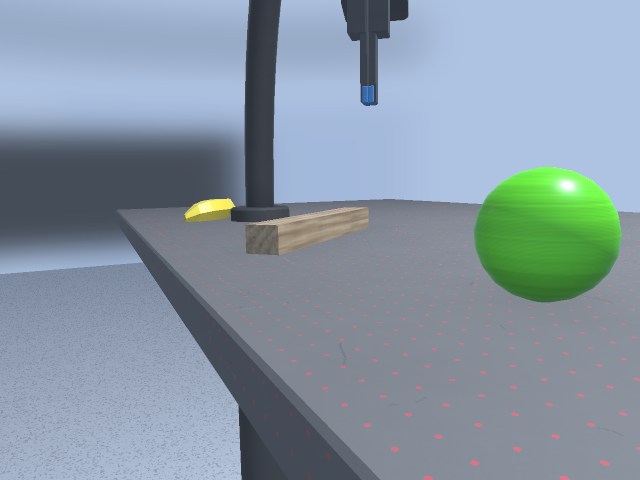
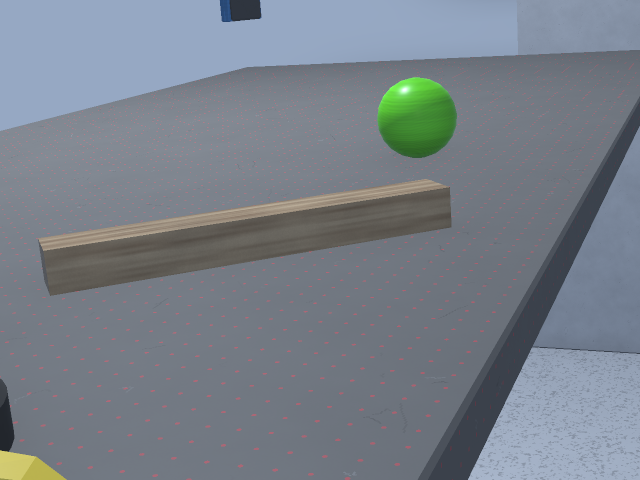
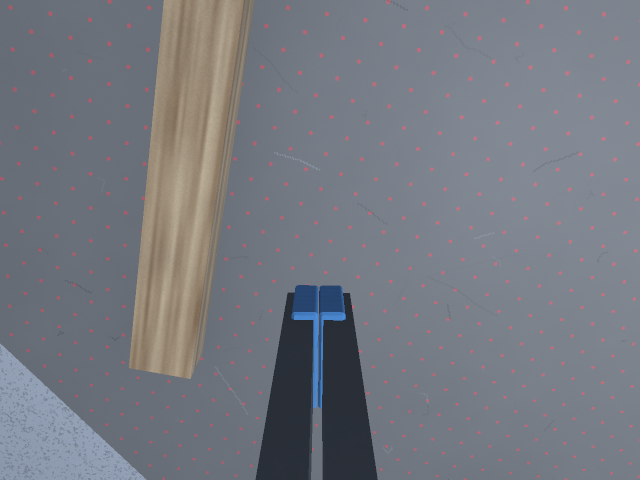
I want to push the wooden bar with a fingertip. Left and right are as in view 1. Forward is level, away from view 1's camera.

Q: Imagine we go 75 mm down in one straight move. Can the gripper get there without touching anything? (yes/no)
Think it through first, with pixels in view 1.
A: Path of the gripper's tip: (369, 104) to (369, 185)
Height above the table: 129 mm to 54 mm
Nothing is in the way.
Answer: yes
